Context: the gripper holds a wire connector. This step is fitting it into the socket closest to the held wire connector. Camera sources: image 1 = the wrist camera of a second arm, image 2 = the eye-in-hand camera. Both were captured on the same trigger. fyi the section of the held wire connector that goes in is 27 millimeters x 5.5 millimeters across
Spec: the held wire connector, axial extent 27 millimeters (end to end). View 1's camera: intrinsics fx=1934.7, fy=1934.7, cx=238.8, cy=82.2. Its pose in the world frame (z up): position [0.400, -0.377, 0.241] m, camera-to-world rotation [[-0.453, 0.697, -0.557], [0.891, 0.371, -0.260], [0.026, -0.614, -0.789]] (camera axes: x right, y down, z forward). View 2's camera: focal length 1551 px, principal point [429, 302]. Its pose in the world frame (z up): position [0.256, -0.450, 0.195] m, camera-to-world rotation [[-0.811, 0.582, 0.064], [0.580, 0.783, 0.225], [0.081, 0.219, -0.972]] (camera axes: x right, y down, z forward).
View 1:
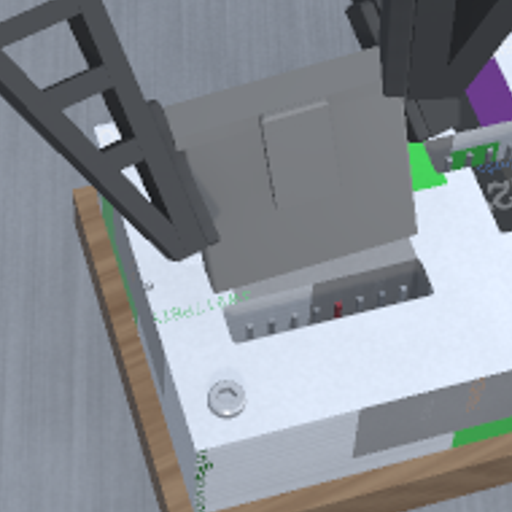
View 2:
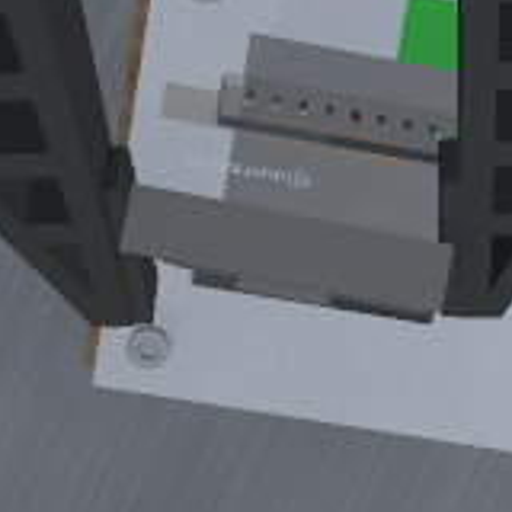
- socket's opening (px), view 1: [328, 300]
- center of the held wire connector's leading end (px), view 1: [311, 251]
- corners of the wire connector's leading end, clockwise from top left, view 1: [203, 266], [405, 207], [419, 235], [214, 296]
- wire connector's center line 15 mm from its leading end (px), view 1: [297, 165]
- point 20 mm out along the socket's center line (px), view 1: [338, 213]
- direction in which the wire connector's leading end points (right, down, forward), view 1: [0.14, 0.75, 0.64]
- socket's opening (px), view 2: [316, 279]
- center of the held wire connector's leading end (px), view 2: [304, 265]
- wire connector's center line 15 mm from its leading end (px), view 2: [295, 256]
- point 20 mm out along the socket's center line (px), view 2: [318, 321]
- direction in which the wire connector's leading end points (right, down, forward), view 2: [-0.03, 0.03, 1.00]
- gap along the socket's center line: 8.0 mm
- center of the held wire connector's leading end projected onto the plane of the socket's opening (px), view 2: [304, 250]
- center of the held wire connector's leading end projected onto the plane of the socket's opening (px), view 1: [307, 284]
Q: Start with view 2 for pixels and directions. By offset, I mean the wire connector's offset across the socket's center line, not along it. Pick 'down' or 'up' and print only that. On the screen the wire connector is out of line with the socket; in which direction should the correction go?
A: down
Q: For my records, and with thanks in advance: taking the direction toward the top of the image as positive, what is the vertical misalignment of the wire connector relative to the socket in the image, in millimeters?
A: +3.3 mm
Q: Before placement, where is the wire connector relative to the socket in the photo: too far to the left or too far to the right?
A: It's too far to the left.
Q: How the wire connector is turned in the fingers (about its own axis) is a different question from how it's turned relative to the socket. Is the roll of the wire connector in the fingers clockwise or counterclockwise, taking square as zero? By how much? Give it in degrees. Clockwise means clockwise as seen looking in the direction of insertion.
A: 12.3 degrees clockwise
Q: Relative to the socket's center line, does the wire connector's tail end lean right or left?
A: left
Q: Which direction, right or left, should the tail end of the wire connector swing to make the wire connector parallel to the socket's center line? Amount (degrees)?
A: 3.0 degrees right
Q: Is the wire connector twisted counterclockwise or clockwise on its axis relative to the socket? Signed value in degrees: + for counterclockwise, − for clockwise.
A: -0.9
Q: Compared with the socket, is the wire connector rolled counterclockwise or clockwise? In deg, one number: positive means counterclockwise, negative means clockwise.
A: -0.9
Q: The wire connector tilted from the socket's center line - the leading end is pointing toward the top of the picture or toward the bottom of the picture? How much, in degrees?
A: 14.5 degrees down
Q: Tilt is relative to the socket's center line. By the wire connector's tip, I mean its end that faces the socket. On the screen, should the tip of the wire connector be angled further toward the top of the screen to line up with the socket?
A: Yes
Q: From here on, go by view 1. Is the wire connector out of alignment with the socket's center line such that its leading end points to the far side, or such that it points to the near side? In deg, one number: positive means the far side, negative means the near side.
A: -10.4
